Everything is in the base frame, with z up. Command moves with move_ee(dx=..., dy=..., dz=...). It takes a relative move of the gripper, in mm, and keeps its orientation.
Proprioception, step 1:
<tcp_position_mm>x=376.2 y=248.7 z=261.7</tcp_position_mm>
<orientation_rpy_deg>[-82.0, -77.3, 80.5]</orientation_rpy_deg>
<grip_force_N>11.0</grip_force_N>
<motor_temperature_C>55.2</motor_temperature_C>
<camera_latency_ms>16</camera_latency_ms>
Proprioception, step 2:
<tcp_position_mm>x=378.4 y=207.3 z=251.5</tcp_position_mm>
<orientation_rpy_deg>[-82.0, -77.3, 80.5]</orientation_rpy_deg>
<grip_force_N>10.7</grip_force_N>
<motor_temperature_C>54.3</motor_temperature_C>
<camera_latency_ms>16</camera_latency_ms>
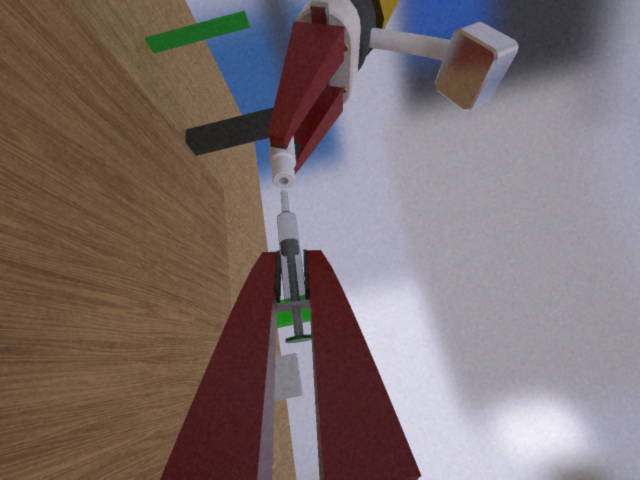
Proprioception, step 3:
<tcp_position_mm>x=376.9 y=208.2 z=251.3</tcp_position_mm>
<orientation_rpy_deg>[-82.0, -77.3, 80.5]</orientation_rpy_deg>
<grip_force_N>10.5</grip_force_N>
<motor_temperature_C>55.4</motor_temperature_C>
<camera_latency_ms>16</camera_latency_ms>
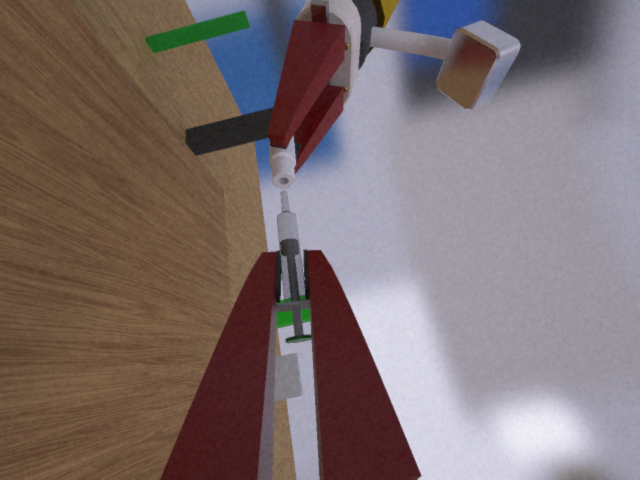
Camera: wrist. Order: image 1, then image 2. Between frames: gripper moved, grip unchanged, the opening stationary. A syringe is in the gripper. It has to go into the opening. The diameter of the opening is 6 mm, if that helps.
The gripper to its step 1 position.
move_ee(dx=-0.7, dy=40.5, dz=10.4)

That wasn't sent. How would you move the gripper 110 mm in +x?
move_ee(dx=110.0, dy=0.0, dz=0.0)
